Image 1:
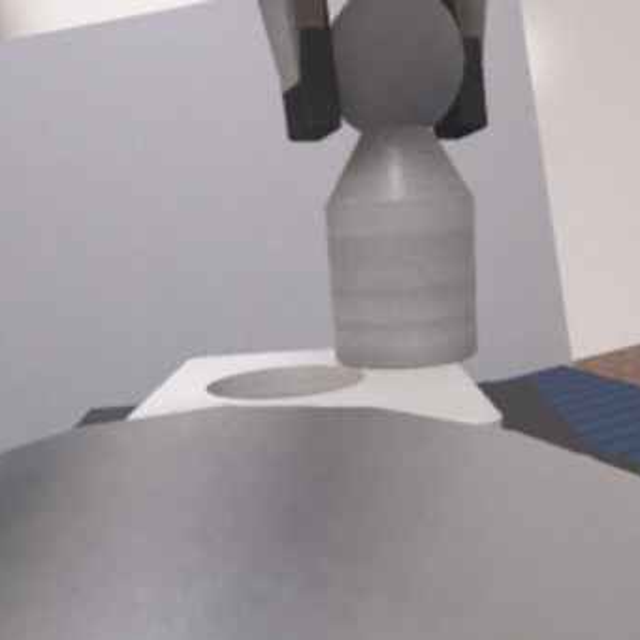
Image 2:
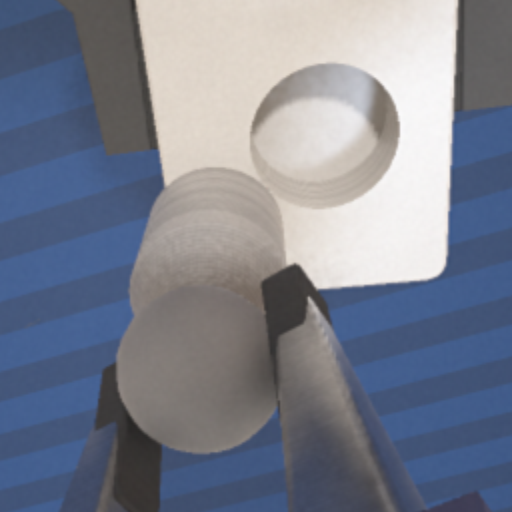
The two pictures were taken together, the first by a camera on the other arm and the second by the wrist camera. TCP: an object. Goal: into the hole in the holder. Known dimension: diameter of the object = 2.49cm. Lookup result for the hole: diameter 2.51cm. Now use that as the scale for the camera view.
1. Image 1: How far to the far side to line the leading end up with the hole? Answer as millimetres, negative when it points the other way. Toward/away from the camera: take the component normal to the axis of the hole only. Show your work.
Image 1: leading end at (405, 355), hole at (285, 380)
Image 2: leading end at (215, 231), hole at (323, 139)
Let g be the gap along the axis, d the offset away from image 1's camera, and s the offset to the right in image 1
s ≈ 20.2 mm
In image 1 it looks 2.7 mm out along the axis: 0.98 g + 0.2 d - 0.02 s = 2.7
In image 2 it looks 9.7 mm out along the axis: 0.3 g + 0.93 d - 0.2 s = 9.7
Solving: g = 0.2 mm, d = 14.7 mm
So: -14.7
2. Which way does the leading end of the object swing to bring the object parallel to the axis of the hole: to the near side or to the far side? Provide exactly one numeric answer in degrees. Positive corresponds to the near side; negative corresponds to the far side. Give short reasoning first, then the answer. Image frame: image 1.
If it were straight, the object would be seen about 80° from end-on
It's seen about 80° from end-on
Its tail end leans 80 - 80 = 0°
So: 0
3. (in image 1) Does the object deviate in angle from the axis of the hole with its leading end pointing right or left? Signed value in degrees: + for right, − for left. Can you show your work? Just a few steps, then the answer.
Leading end at (405, 355)
50 mm back along its center line: (391, 39)
If it were straight, that would be at (391, 39)
The difference has a component of 0.0 px left
At about 6.38 px/mm, that's 0.0 / 6.38 = 0.0 mm
Its tail end leans asin(0.0 / 50) = 0° that way
So: 0
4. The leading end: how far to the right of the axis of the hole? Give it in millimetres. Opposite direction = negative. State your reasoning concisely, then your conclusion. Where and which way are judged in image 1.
Leading end at (405, 355), hole at (285, 380)
Gap along the axis ≈ 0.2 mm
Pushed straight in, it lands at (405, 356)
Its miss has a component of 121.0 px right
Scale that way ≈ 5.99 px/mm
Offset = 121.0 / 5.99 = 20.2 mm
So: 20.2
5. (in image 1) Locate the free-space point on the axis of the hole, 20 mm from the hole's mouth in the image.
(273, 249)
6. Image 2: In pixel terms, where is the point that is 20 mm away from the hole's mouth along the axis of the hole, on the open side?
(334, 179)
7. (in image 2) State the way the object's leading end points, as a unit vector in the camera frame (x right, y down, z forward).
[0.11, -0.52, 0.84]
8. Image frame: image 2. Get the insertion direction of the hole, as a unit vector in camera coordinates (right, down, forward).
[0.11, -0.52, 0.84]
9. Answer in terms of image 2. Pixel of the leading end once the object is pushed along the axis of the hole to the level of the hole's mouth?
(215, 230)
